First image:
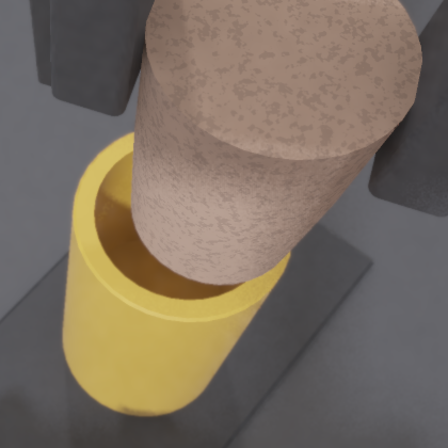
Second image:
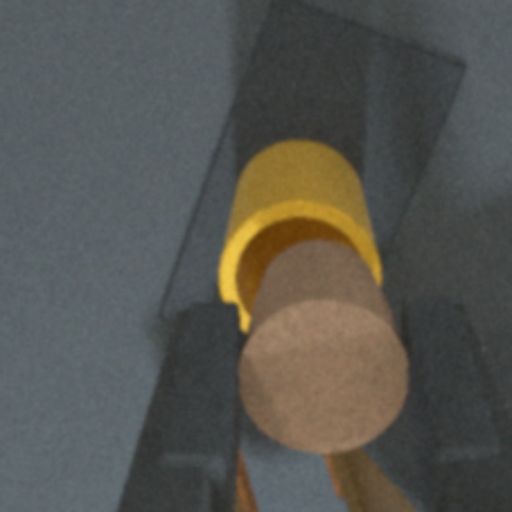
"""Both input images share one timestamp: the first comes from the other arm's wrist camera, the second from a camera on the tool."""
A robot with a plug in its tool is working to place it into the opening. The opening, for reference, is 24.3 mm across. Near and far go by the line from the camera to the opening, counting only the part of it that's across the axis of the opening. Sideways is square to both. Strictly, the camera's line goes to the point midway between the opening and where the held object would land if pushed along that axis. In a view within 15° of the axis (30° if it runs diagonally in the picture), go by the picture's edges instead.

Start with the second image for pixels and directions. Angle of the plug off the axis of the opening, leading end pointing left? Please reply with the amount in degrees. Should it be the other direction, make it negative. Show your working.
Leading end at [318, 296]
30 mm back along its center line: [323, 368]
If it were straight, that would be at [323, 368]
The difference has a component of 0.0 px left
At about 6.58 px/mm, that's 0.0 / 6.58 = 0.0 mm
Its back end leans asin(0.0 / 30) = 0° that way
Answer: 0
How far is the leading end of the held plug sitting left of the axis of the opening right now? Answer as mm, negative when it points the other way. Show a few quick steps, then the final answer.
Leading end at [318, 296], opening at [300, 279]
Gap along the axis ≈ 6.7 mm
Pushed straight in, it lands at [318, 283]
Its miss has a component of 17.8 px right
Scale that way ≈ 5.39 px/mm
Offset = 17.8 / 5.39 = 3.3 mm
Answer: -3.3
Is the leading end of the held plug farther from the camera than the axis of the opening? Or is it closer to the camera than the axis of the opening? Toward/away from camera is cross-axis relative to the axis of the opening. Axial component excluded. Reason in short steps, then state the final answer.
The second image: leading end at [318, 296], opening at [300, 279]
The first image: leading end at [214, 207], opening at [183, 216]
Let g be the gap along the axis, d the offset away from the second image's camera, and s the offset to the right in the second image
s ≈ 3.3 mm
In the second image it looks 3.2 mm out along the axis: 0.34 g + 0.94 d - 0.02 s = 3.2
In the first image it looks 2.4 mm out along the axis: 0.47 g - 0.88 d + 0.02 s = 2.4
Solving: g = 6.8 mm, d = 1.0 mm
Answer: farther
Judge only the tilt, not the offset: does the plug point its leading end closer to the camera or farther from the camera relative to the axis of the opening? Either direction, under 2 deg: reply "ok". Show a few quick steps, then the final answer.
If it were straight, the plug would be seen about 21° from end-on
It's seen about 21° from end-on
Its back end leans 21 - 21 = 0°
Answer: ok
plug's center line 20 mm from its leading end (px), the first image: [248, 122]
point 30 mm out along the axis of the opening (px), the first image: [227, 89]
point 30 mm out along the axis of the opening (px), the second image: [301, 345]
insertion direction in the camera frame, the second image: [0.01, -0.40, 0.91]
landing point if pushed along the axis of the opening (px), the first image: [204, 229]
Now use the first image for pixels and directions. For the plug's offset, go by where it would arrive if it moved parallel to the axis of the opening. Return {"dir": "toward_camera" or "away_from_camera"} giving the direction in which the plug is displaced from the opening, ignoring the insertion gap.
{"dir": "toward_camera"}
